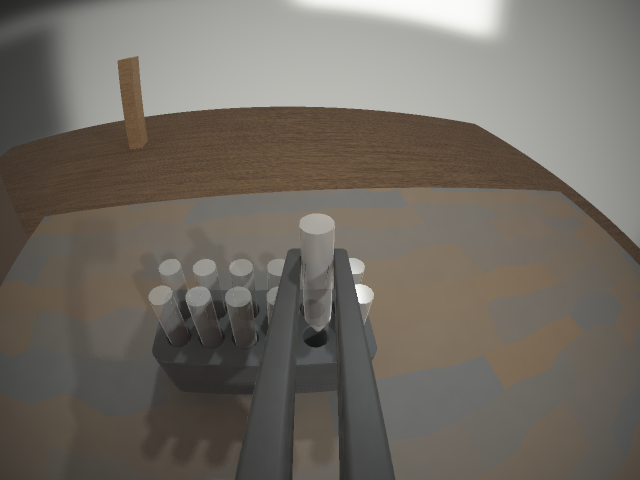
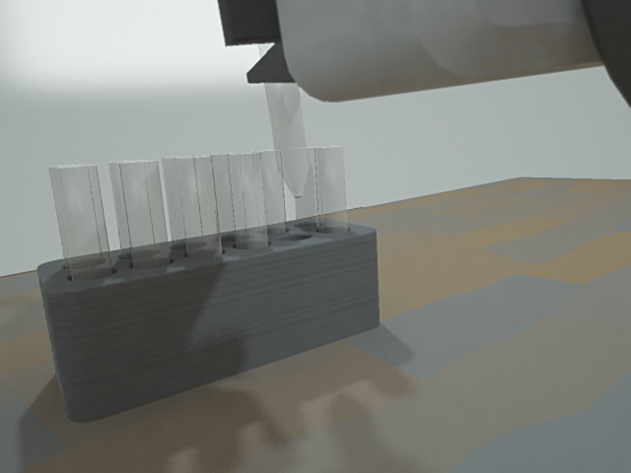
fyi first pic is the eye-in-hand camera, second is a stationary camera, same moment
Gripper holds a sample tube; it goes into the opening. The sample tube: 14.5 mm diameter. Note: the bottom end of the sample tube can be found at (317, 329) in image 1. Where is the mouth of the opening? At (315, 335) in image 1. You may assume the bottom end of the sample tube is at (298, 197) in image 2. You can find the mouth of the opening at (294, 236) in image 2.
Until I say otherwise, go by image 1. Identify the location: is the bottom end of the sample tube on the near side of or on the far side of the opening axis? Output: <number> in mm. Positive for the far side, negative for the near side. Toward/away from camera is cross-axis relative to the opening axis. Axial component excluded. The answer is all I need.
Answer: -8.0
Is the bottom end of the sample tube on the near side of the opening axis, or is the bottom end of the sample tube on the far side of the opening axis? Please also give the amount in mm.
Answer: 8.0 mm to the near side
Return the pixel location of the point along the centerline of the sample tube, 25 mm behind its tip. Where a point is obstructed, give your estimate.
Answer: (317, 302)
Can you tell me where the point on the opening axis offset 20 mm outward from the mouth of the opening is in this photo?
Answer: (318, 318)
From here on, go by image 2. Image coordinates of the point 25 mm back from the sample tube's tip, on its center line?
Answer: (290, 142)
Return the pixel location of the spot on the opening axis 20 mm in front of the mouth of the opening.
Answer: (291, 195)
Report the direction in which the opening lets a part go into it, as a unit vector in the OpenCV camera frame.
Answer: [0.06, 0.98, 0.20]
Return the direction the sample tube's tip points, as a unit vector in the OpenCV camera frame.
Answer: [0.14, 0.96, 0.24]
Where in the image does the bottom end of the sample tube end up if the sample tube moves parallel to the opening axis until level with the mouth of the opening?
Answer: (301, 239)
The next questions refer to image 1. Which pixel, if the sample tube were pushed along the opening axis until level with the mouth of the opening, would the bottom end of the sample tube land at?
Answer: (315, 346)
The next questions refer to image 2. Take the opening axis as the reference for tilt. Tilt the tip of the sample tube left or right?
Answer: Left
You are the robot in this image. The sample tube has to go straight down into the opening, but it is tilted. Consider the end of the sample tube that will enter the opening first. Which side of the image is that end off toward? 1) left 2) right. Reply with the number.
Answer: 2
